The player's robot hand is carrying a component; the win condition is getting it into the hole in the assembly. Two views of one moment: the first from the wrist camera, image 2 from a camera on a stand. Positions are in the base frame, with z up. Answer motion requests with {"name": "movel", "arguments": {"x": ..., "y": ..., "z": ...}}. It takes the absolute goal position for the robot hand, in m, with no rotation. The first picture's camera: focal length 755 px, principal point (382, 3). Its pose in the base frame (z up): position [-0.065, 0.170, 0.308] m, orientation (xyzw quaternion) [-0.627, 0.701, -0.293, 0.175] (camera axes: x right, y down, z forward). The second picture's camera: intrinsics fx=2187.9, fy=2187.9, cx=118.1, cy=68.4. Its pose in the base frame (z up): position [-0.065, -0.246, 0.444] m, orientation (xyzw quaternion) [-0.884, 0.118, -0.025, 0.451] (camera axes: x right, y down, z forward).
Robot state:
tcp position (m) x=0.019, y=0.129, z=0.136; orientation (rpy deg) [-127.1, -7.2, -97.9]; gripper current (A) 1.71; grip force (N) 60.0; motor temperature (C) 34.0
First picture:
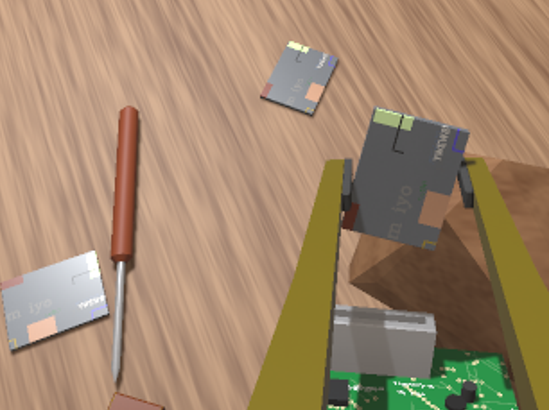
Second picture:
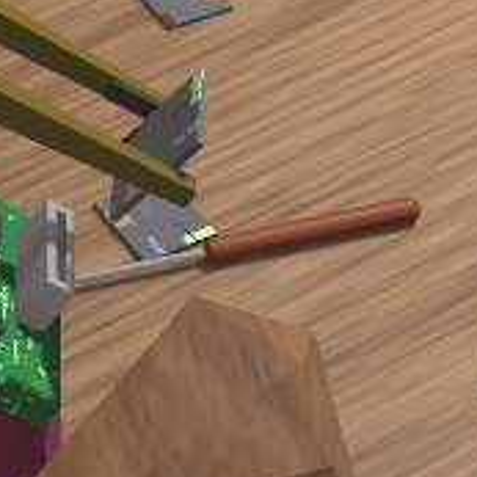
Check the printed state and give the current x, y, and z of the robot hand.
x=0.019, y=0.129, z=0.136
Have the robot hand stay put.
{"name": "movel", "arguments": {"x": 0.019, "y": 0.129, "z": 0.136}}
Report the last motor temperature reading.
34.0 C
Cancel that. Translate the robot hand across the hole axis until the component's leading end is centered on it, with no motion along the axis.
{"name": "movel", "arguments": {"x": 0.019, "y": 0.129, "z": 0.136}}
